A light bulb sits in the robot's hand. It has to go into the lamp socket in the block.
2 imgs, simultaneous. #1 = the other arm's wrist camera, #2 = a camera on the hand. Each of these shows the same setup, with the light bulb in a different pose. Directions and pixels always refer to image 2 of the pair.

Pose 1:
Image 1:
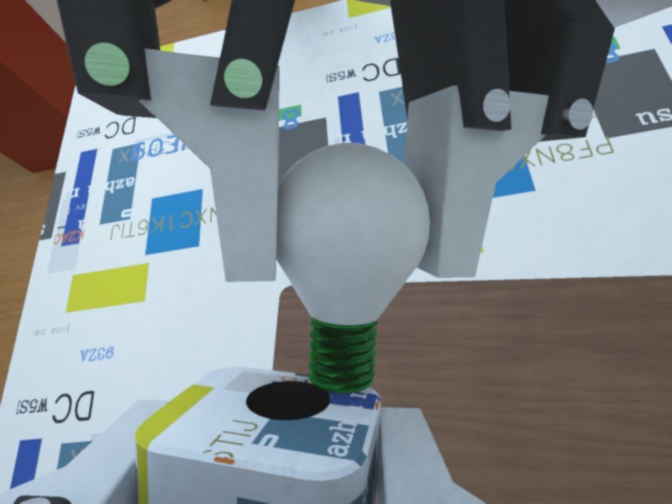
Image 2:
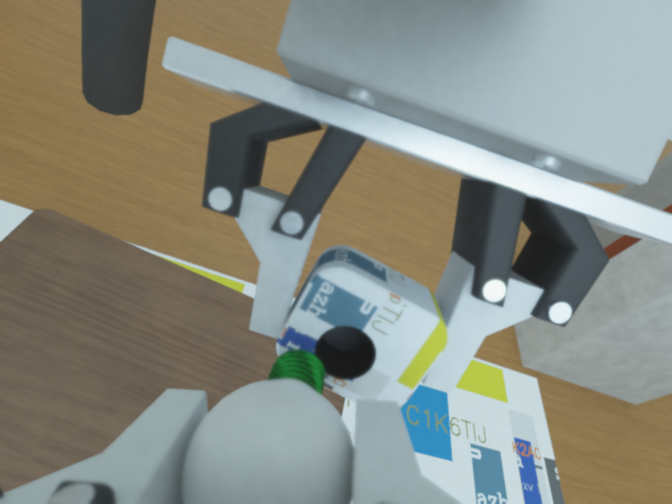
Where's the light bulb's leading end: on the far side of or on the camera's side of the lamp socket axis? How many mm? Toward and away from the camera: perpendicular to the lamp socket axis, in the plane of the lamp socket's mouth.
far side, 6.5 mm
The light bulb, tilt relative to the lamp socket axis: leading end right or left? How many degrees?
0 deg

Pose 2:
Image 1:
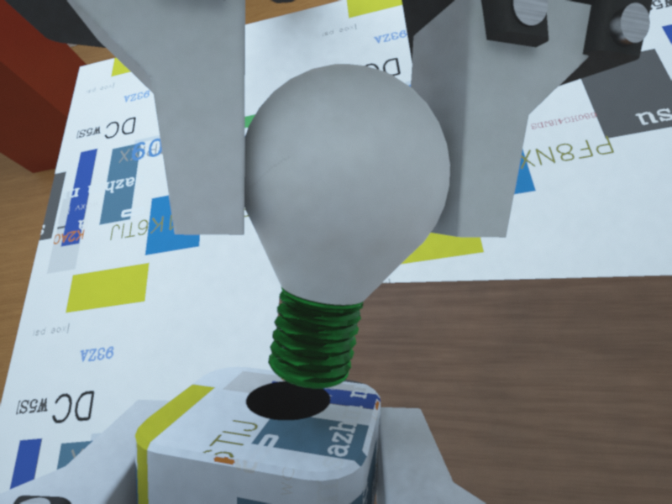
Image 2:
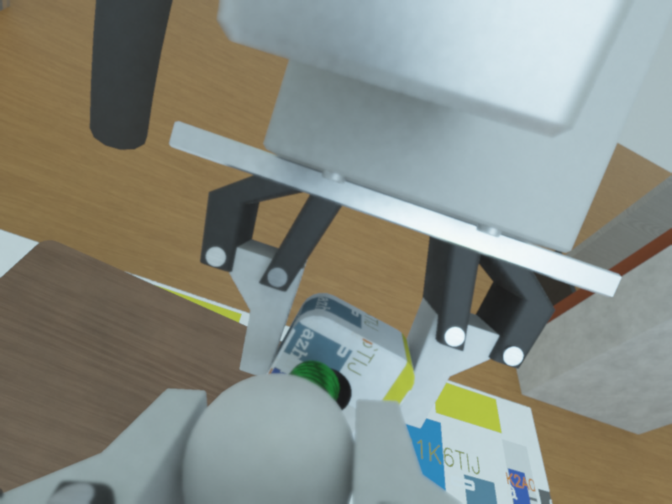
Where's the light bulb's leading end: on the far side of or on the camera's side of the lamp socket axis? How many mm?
camera's side, 6.5 mm
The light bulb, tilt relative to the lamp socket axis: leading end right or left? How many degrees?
right, 8 deg

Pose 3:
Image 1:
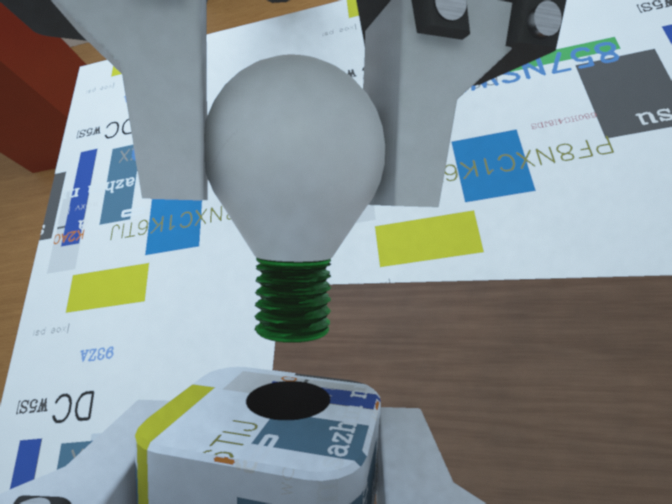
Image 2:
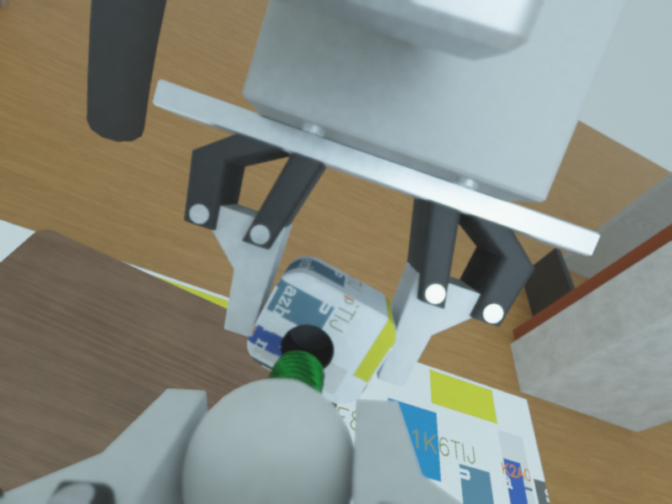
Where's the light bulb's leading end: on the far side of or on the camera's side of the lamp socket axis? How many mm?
far side, 0.1 mm
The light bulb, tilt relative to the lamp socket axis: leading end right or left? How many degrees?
0 deg

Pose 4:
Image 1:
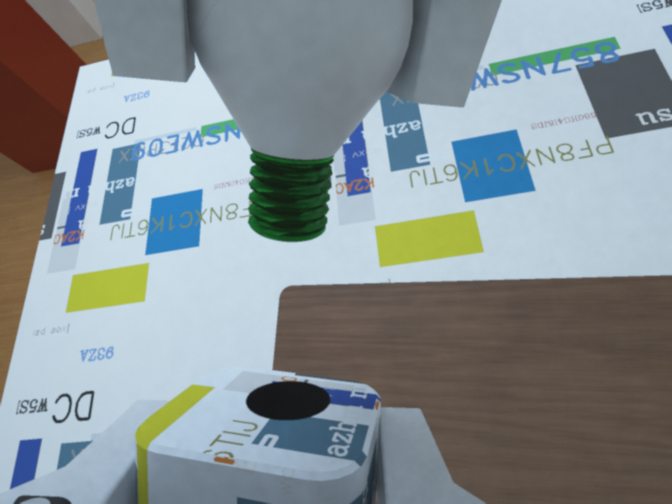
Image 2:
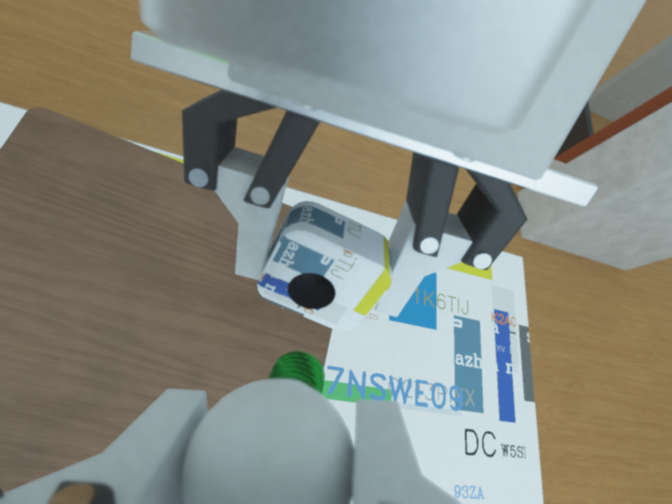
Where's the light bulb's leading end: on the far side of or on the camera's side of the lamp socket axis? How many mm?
camera's side, 0.5 mm
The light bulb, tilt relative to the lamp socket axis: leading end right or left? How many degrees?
right, 3 deg

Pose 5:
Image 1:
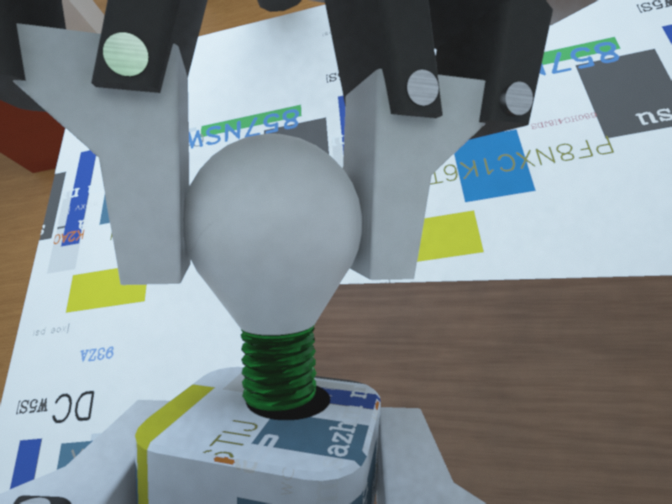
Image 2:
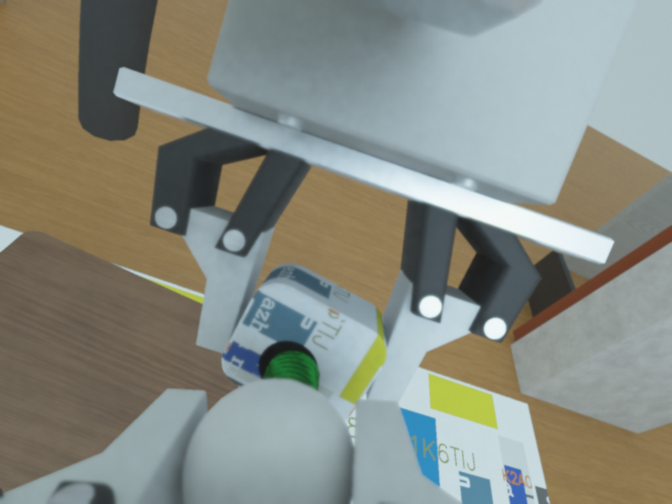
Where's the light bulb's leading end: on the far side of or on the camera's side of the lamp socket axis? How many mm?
far side, 0.6 mm
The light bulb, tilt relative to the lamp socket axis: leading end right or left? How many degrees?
left, 2 deg
